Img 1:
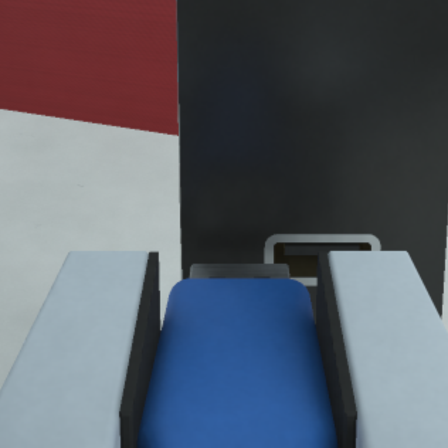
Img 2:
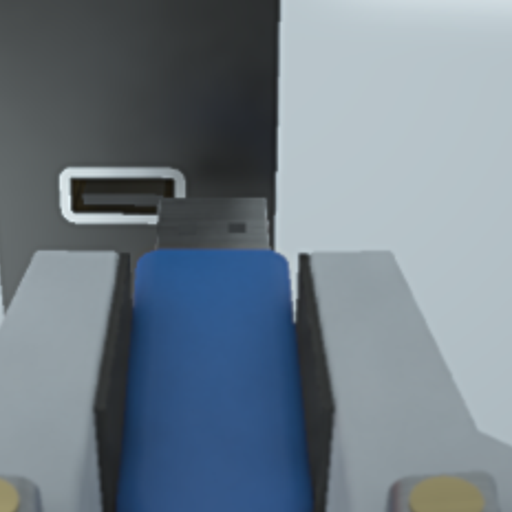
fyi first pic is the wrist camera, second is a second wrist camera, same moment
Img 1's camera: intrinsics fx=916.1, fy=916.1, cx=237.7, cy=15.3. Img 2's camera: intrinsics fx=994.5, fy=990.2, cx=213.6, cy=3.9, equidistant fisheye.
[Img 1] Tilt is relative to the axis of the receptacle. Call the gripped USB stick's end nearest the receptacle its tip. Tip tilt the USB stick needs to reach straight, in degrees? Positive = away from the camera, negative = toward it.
-11°
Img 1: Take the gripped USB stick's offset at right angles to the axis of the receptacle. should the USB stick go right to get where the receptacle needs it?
yes
